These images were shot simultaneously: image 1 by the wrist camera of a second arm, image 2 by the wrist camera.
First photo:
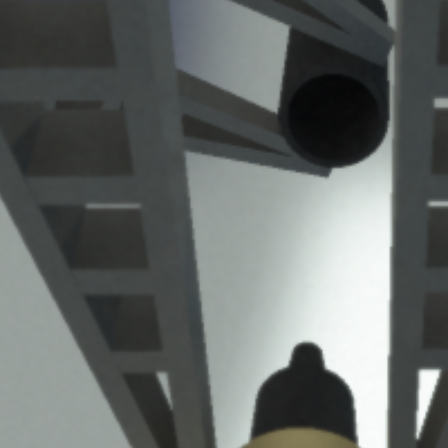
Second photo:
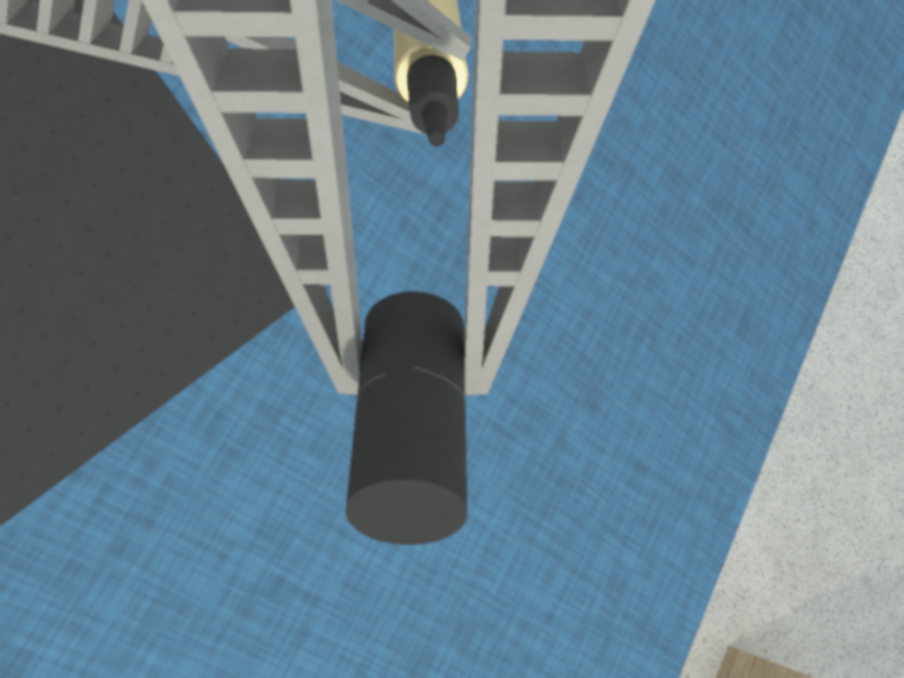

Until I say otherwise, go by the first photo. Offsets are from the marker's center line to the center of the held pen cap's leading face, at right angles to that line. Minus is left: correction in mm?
-2 mm
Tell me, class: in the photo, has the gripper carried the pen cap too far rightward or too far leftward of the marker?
It has carried it too far rightward.
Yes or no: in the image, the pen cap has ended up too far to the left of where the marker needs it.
No
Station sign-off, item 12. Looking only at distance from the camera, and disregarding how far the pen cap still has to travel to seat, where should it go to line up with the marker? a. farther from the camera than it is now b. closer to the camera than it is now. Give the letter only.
a
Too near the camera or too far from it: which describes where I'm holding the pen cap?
Too near the camera.
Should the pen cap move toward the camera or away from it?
away
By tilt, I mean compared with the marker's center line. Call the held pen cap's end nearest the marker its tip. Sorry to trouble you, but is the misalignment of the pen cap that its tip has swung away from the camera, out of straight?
Yes
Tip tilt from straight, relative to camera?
3° away from the camera.
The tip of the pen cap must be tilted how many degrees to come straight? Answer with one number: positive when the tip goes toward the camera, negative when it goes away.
+3°
